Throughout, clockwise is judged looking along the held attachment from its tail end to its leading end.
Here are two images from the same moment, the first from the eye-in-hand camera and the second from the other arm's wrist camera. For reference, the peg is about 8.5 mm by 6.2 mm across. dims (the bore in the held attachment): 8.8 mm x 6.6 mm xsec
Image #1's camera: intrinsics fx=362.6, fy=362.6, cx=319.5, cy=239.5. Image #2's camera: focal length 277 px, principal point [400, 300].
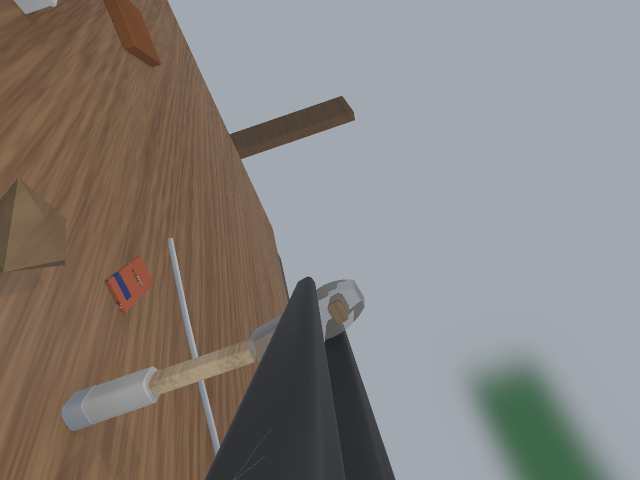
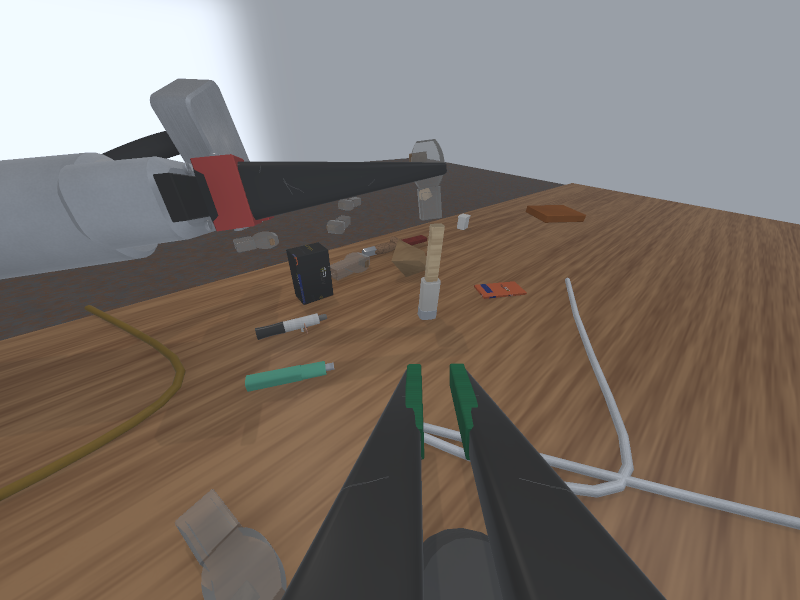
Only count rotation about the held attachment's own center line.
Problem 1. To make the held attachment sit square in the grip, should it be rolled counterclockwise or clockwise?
counterclockwise
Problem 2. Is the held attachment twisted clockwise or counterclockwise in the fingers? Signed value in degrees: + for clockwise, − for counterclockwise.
+11
